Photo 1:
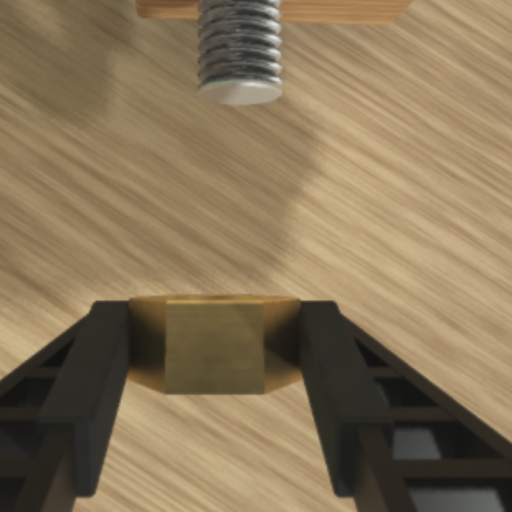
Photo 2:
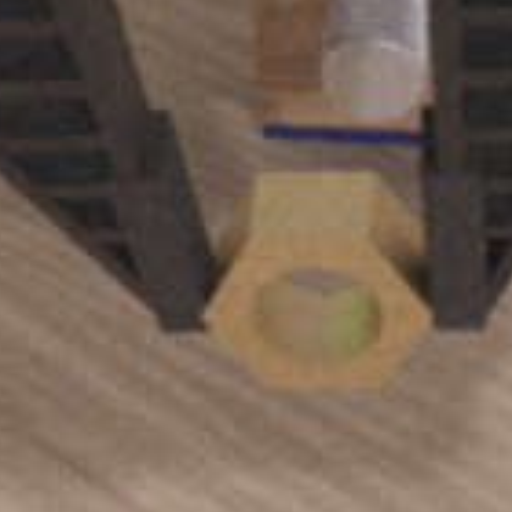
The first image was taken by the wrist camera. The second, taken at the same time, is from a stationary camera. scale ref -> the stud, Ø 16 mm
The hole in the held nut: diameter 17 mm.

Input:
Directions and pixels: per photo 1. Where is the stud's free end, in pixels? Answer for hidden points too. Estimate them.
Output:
(239, 95)
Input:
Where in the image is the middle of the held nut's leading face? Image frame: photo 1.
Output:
(214, 297)
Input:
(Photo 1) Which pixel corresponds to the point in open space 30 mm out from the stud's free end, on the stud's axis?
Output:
(240, 262)
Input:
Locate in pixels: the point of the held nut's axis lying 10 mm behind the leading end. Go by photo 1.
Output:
(214, 357)
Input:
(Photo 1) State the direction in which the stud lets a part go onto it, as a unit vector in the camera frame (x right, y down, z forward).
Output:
[0.00, -0.99, 0.16]
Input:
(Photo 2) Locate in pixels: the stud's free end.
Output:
(372, 83)
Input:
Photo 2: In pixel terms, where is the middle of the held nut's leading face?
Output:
(324, 246)
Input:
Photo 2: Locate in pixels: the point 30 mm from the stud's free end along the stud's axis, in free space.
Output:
(361, 218)
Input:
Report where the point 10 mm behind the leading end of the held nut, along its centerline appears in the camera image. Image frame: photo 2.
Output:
(318, 297)
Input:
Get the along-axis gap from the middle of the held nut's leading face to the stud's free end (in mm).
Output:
36 mm
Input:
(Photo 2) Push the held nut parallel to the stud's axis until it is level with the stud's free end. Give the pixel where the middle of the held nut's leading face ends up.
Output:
(341, 82)
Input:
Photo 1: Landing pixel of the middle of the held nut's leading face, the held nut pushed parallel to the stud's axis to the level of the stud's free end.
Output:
(214, 95)
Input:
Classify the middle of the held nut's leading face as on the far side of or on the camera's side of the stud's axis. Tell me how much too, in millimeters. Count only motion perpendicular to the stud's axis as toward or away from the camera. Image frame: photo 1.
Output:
0 mm
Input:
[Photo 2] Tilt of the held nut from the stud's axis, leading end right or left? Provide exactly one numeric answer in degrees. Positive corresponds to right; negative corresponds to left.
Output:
0.2
